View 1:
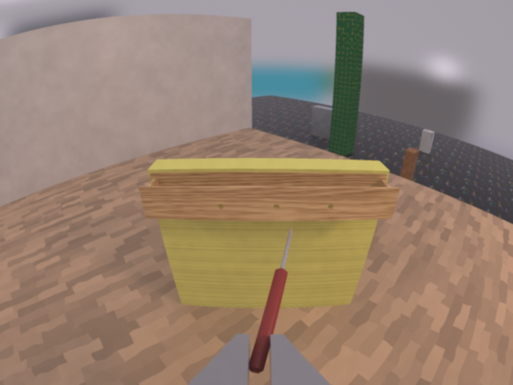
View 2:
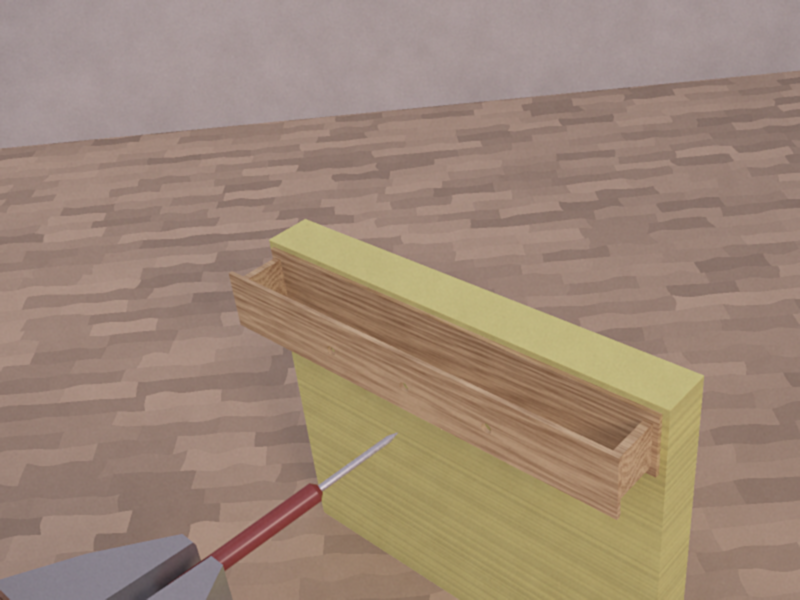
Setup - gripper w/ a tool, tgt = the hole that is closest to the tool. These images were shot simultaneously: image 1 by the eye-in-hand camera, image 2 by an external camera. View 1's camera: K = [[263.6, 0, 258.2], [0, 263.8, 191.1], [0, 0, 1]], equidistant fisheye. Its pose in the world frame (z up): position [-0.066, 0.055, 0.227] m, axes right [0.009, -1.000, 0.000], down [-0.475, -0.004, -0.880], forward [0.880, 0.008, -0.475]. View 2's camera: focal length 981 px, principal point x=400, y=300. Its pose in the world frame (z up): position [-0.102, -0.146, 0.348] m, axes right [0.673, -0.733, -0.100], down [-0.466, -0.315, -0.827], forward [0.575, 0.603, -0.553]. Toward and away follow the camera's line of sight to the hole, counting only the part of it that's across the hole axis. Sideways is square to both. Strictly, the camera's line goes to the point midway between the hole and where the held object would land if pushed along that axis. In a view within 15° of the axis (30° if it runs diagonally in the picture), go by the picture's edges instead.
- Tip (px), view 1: x=291, y=227
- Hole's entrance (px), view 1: x=276, y=207
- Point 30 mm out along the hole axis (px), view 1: x=278, y=236
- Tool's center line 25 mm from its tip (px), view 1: x=284, y=260
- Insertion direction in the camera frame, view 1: [0.01, -0.47, 0.88]
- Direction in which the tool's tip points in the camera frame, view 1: [0.25, -0.63, 0.74]
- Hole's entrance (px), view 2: x=403, y=387
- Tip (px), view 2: x=397, y=432
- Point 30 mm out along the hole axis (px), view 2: x=341, y=435
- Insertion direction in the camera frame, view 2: [0.67, -0.47, 0.57]
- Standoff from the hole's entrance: 14 mm
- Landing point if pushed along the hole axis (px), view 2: x=425, y=410
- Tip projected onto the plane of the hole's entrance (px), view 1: x=289, y=214

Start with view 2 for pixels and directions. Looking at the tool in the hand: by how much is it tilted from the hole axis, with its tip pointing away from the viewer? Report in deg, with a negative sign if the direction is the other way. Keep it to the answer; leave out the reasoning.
-18

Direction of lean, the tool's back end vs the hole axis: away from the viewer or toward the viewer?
Away

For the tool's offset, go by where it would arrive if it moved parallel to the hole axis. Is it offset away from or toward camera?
Toward

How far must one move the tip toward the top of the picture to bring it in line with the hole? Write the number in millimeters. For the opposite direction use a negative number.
+11

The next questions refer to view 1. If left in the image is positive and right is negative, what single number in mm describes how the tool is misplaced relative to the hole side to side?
-8 mm

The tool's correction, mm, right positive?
-8 mm

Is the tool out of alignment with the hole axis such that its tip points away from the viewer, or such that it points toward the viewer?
Toward

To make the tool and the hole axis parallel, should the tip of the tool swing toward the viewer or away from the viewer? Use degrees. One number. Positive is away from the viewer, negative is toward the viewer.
+10
